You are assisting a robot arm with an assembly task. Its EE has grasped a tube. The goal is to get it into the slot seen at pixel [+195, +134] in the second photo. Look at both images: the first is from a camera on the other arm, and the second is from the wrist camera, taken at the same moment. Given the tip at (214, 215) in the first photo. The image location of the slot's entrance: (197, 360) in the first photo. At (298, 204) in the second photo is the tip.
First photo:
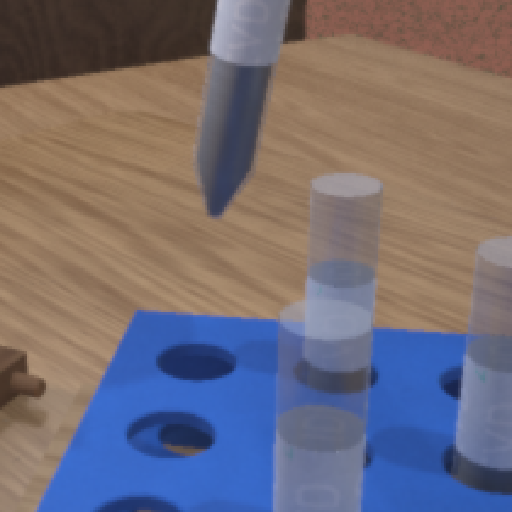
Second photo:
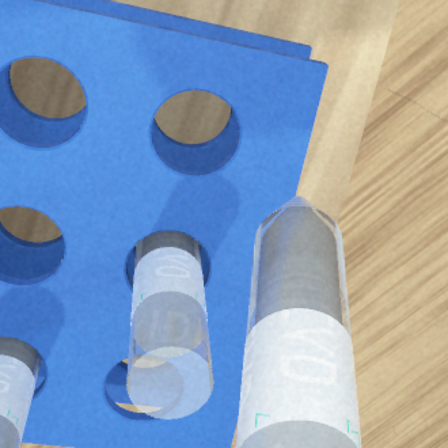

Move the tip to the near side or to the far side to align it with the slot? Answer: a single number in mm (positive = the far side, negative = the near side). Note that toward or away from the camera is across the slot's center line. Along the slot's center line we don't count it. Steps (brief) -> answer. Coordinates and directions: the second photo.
The second photo: tip at (298, 204), slot at (195, 134)
The first photo: tip at (214, 215), slot at (197, 360)
Let g be the gap along the axis, d the offset away from the second photo's camera, and s the offset to the right in the second photo
s ≈ 14.3 mm
In the second photo it looks 13.9 mm out along the axis: 0.28 g + 0.95 d - 0.15 s = 13.9
In the first photo it looks 32.0 mm out along the axis: 0.88 g + 0.15 d + 0.46 s = 32.0
Solving: g = 27.4 mm, d = 8.8 mm
So: -8.8
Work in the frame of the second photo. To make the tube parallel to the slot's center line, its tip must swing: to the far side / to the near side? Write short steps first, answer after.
Tip at (298, 204)
50 mm back along its center line: (298, 418)
If it were straight, that would be at (368, 365)
The difference has a component of 36.4 px to the far side
At about 7.18 px/mm, that's 36.4 / 7.18 = 5.1 mm
Its back end leans asin(5.1 / 50) = 6° that way, so its tip points to the near side
So: far side
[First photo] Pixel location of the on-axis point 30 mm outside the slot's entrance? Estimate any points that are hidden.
(196, 233)
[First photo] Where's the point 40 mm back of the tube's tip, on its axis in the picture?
(246, 43)
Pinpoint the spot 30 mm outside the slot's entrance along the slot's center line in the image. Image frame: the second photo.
(203, 186)
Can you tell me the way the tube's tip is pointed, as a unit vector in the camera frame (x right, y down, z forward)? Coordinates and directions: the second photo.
[0.00, -0.52, 0.85]
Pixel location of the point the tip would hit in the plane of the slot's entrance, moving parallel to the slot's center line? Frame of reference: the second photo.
(277, 155)
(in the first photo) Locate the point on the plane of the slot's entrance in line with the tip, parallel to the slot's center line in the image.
(214, 326)
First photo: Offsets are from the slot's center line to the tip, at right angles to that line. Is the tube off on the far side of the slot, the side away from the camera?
Yes
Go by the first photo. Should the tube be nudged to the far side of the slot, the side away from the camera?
No
